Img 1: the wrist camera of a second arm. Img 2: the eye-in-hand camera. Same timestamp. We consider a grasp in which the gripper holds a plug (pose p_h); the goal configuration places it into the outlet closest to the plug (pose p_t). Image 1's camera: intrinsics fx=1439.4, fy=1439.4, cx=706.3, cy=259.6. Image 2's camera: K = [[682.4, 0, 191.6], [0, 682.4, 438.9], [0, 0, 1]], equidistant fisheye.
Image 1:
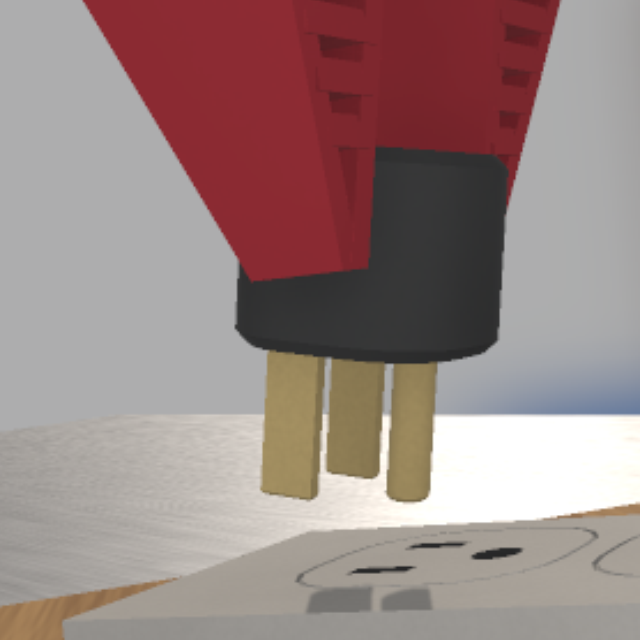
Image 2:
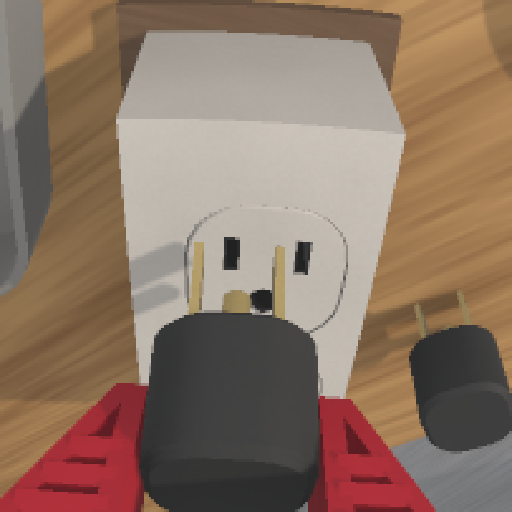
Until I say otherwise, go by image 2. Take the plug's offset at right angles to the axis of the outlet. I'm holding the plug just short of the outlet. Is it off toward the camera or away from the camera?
It's off toward the camera.

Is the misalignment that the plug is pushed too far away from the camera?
No

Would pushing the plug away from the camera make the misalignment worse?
No

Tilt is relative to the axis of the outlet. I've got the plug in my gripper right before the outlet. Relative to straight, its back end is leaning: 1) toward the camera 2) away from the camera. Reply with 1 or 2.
2

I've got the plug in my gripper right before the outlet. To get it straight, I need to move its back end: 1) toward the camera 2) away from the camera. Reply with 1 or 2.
1

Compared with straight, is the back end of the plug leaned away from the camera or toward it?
Away from the camera

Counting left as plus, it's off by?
4.7 mm
